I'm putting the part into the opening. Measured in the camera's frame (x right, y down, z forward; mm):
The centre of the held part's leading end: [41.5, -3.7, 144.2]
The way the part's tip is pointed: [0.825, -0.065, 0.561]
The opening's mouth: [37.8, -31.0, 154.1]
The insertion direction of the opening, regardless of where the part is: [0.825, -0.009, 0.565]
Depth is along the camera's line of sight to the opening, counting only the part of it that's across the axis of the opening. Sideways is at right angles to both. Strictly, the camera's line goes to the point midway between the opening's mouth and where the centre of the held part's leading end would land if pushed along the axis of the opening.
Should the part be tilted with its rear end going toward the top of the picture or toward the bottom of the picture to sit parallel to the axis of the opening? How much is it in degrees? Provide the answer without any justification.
Up, 3°

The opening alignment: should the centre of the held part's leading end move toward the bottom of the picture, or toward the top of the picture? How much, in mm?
Up, 25.3 mm

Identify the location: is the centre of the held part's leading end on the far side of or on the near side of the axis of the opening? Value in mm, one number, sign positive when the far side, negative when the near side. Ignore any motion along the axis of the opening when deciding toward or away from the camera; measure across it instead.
-14.4
